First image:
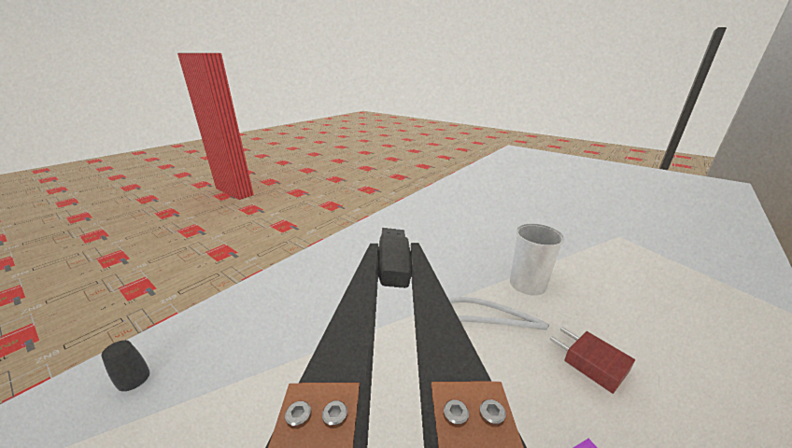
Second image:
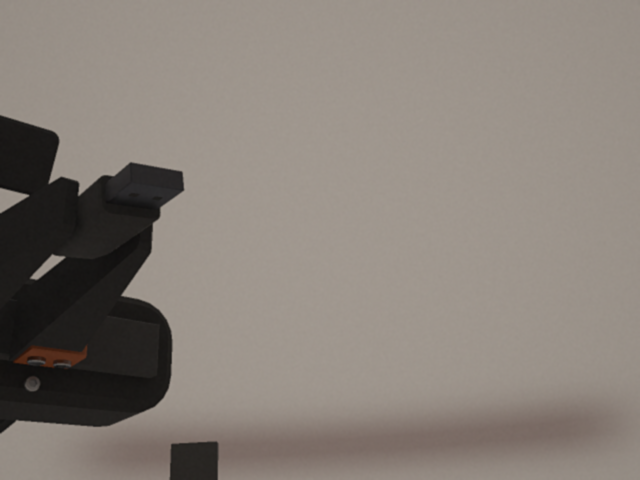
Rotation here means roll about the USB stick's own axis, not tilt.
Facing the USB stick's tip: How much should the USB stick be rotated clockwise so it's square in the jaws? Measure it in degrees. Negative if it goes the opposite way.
8.3

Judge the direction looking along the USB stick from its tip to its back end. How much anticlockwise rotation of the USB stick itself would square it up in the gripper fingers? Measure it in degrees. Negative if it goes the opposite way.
-8.3

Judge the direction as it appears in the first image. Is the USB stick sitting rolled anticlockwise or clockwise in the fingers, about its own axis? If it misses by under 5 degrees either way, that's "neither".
Clockwise
